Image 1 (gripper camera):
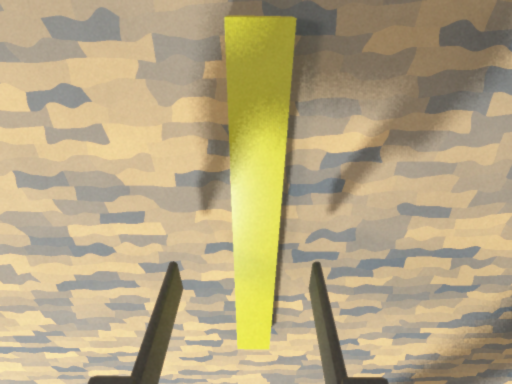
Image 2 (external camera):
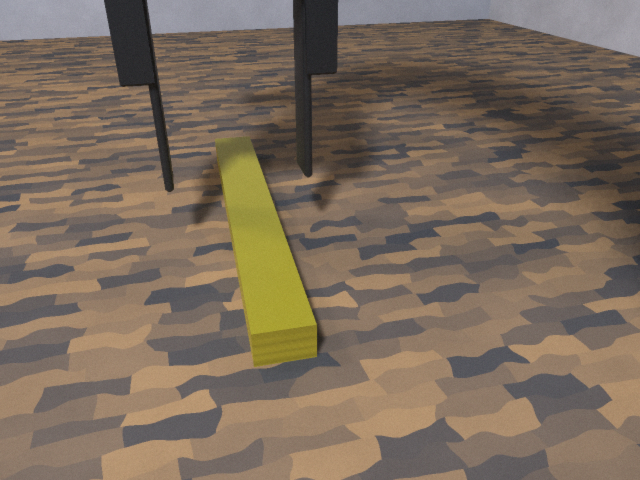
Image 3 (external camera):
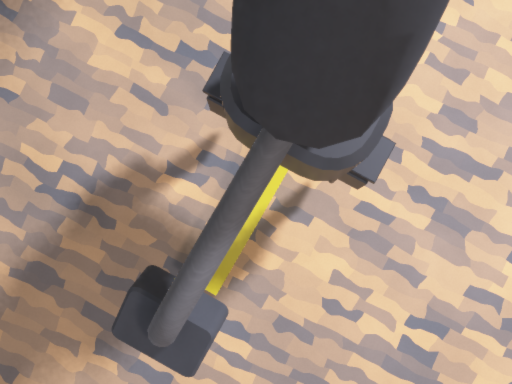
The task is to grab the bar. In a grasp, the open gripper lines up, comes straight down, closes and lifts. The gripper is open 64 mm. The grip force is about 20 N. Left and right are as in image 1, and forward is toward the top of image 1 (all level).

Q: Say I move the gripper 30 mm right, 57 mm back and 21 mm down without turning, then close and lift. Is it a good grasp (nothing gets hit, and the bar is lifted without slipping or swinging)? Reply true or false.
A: false
